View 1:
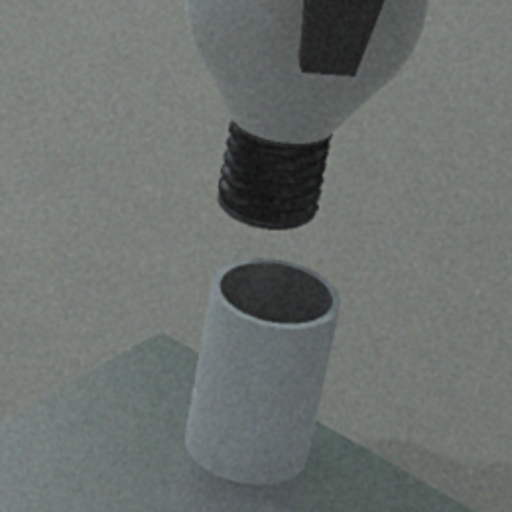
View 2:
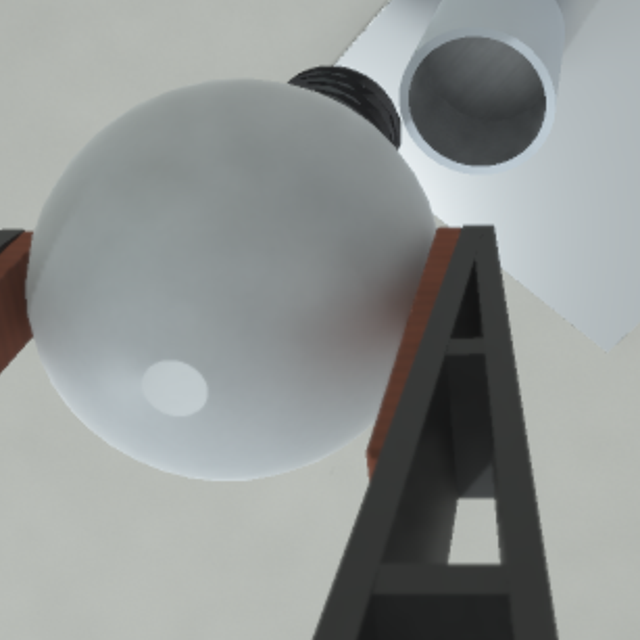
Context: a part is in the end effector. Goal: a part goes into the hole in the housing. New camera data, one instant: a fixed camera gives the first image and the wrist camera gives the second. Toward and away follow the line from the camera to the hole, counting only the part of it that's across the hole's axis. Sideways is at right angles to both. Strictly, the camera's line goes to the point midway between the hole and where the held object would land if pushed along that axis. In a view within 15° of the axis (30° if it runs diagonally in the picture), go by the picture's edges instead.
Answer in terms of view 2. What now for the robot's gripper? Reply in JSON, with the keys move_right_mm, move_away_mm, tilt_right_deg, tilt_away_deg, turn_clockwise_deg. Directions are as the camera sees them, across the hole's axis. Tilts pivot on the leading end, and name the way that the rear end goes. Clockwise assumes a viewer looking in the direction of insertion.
{"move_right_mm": 15.0, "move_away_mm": -8.5, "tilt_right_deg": 0, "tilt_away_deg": 0, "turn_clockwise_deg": 0}
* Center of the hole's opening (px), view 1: [276, 292]
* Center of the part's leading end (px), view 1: [266, 206]
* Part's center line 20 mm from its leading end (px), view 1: [285, 101]
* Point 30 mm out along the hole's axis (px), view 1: [307, 132]
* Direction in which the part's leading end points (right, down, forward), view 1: [-0.02, 0.85, 0.53]
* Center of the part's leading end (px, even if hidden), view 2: [336, 125]
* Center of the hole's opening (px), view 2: [477, 103]
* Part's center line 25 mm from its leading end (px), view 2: [283, 212]
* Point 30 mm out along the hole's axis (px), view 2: [446, 201]
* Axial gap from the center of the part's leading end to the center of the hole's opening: 6 mm
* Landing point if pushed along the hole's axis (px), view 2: [347, 108]
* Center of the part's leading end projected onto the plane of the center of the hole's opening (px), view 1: [260, 236]
